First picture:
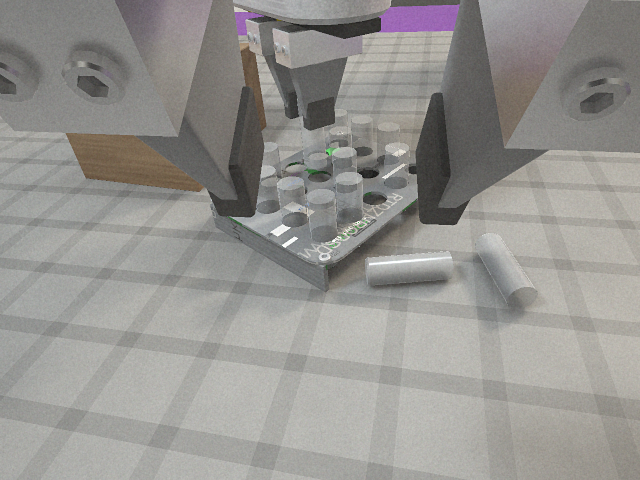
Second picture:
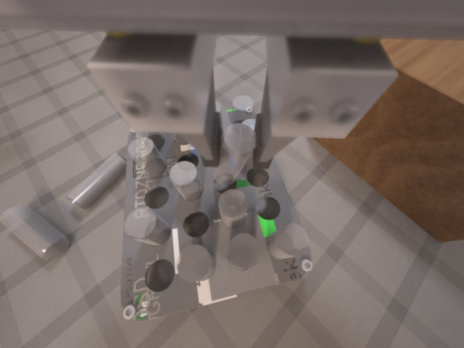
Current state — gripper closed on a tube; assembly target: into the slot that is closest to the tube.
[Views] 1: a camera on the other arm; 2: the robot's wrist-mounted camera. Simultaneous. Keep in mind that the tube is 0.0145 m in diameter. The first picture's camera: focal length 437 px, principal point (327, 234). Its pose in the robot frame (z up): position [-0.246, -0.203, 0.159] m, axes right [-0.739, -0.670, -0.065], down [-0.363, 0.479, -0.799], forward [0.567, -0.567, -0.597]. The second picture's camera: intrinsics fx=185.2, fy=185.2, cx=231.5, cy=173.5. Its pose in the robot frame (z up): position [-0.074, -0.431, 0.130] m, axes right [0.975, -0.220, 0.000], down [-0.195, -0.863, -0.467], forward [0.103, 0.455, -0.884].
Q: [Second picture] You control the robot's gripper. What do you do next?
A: Swing the tube's top 10° left and 7° to the far side, pivoting on its tip. Shift the tube 2.2 mm to the near side. Then guide it straight in.
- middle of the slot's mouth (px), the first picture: (319, 176)
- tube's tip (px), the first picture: (316, 167)
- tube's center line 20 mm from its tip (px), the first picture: (312, 136)
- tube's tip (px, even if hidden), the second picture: (225, 174)
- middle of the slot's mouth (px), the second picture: (225, 183)
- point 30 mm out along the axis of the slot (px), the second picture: (223, 158)
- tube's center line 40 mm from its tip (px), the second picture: (239, 141)
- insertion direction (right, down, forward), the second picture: [0.00, 0.47, 0.88]
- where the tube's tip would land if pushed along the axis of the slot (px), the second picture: (225, 180)
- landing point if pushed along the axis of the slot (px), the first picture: (317, 177)
